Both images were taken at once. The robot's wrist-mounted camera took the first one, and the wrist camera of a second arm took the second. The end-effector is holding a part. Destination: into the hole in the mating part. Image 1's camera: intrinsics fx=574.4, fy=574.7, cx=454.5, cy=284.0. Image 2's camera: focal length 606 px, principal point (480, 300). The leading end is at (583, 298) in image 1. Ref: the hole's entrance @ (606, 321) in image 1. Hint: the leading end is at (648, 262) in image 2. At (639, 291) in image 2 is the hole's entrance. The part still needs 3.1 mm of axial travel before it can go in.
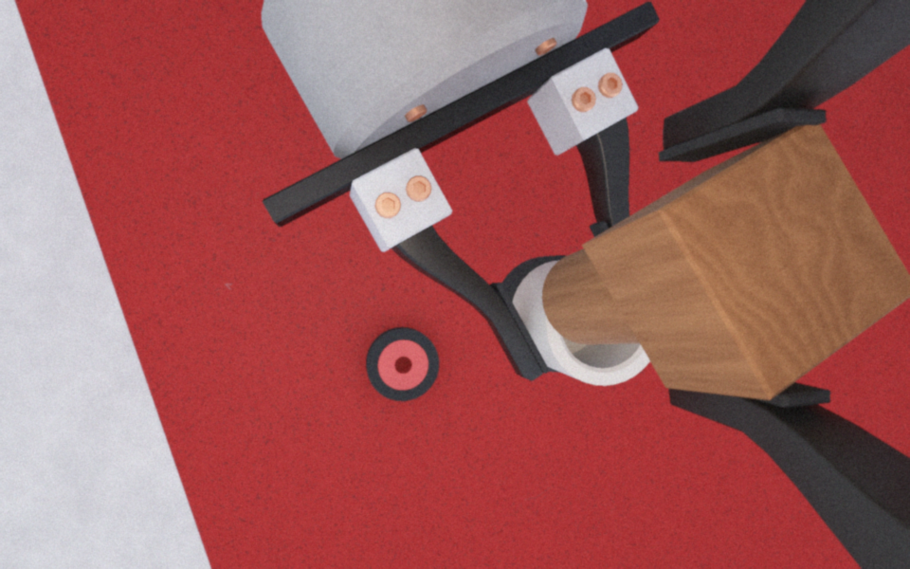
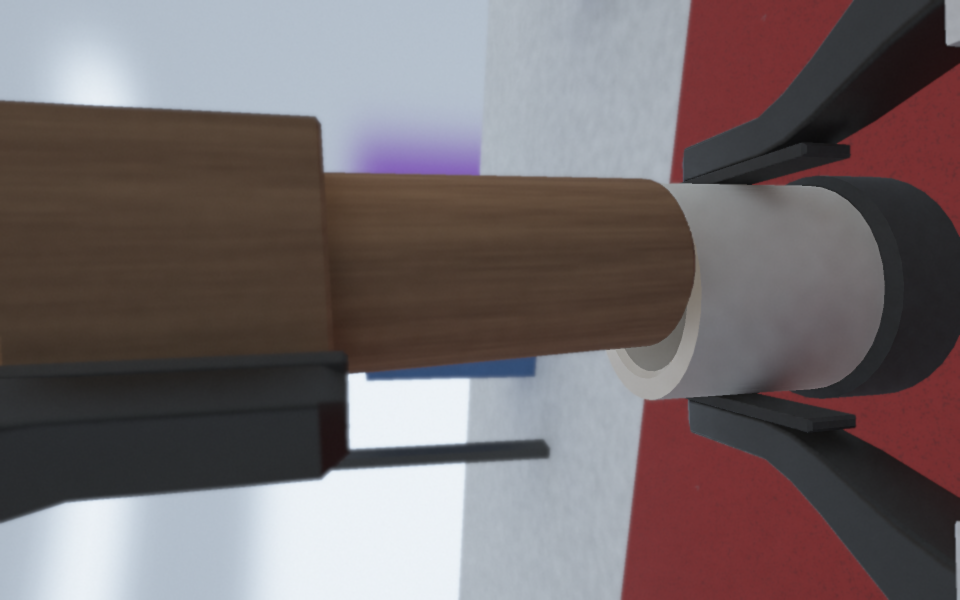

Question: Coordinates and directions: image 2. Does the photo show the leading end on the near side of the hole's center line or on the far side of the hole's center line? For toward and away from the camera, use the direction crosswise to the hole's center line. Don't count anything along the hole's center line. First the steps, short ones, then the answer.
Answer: Image 2: leading end at (648, 262), hole at (639, 291)
Image 1: leading end at (583, 298), hole at (606, 321)
Let g be the gap along the axis, d the offset away from image 2's camera, and s the offset downward in image 2
s ≈ -3.8 mm
In image 2 it looks -1.2 mm out along the axis: 0.89 g + 0.46 d + 0.01 s = -1.2
In image 1 it looks -4.2 mm across the axis (down is positive): 0.79 d - 0.62 s = -4.2
Solving: g = 3.0 mm, d = -8.3 mm
So: near side
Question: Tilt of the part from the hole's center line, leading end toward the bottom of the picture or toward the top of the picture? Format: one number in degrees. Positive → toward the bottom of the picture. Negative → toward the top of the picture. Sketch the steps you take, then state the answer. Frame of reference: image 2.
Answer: Leading end at (648, 262)
50 mm back along its center line: (216, 279)
If it were straight, that would be at (223, 268)
The difference has a component of 11.9 px toward the bottom of the picture
At about 9.79 px/mm, that's 11.9 / 9.79 = 1.2 mm
Its back end leans asin(1.2 / 50) = 1° that way, so its leading end points toward the top of the picture
So: -1
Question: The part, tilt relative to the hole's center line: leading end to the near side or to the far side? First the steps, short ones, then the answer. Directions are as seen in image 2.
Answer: If it were straight, the part would be seen about 62° from end-on
It's seen about 54° from end-on
Its back end leans 62 - 54 = 8° to the near side, so its leading end points to the far side
So: far side
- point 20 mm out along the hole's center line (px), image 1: (653, 329)
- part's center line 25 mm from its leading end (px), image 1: (636, 286)
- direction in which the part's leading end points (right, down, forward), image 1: [-0.18, 0.11, 0.98]
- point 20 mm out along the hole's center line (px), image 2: (502, 295)
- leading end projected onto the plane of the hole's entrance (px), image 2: (671, 262)
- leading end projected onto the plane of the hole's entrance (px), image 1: (577, 298)
